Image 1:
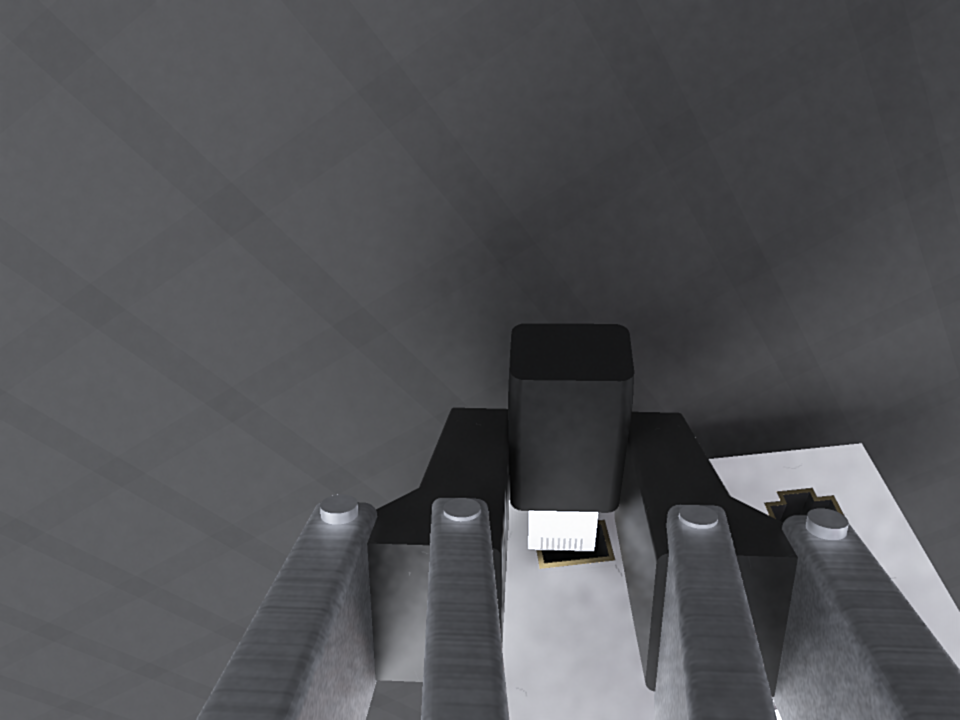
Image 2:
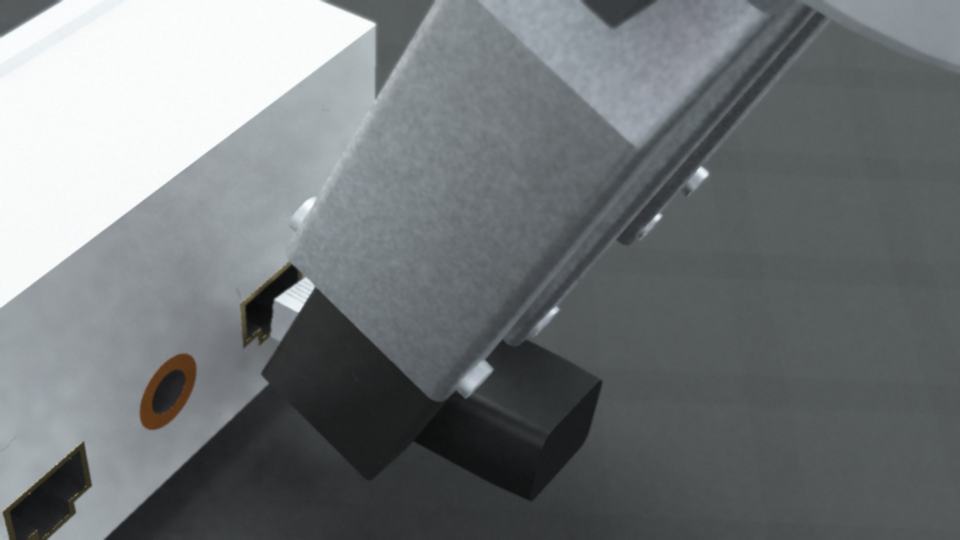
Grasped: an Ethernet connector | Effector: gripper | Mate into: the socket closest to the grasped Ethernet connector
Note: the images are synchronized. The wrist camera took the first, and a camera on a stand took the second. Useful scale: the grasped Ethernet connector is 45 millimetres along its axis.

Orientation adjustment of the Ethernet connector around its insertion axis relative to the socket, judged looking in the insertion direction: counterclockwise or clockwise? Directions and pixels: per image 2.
counterclockwise
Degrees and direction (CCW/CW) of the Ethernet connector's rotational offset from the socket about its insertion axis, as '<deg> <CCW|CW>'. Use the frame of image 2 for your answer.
9 CW
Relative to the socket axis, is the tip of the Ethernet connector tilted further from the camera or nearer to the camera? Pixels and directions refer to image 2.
Nearer
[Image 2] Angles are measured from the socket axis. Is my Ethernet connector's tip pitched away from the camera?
No.
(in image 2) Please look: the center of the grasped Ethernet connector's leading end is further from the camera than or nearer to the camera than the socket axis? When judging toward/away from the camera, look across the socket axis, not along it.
Further
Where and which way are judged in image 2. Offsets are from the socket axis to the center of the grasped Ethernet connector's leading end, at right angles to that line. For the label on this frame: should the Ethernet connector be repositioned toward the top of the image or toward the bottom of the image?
Bottom
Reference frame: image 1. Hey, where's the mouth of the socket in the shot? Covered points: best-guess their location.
(573, 543)
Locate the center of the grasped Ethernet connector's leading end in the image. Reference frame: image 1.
(560, 535)
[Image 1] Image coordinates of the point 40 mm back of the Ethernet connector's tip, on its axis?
(569, 377)
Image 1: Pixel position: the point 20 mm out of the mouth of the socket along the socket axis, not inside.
(580, 476)
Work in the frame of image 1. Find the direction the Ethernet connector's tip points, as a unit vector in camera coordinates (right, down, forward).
[0.04, 0.73, 0.69]
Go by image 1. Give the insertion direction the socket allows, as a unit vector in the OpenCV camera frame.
[0.02, 0.71, 0.71]
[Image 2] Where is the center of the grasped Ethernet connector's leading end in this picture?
(295, 299)
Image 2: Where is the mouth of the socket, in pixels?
(272, 299)
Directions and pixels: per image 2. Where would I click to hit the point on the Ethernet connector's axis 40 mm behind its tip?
(533, 422)
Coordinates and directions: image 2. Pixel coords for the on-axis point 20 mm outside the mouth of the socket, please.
(386, 357)
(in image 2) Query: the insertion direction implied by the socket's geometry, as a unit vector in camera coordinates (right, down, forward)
[-0.84, -0.40, 0.37]
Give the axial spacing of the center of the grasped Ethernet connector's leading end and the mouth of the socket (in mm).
2 mm
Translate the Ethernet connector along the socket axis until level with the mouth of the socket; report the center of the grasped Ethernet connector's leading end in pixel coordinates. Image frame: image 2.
(282, 293)
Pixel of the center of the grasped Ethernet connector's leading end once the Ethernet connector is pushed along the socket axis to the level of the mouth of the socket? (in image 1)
(560, 542)
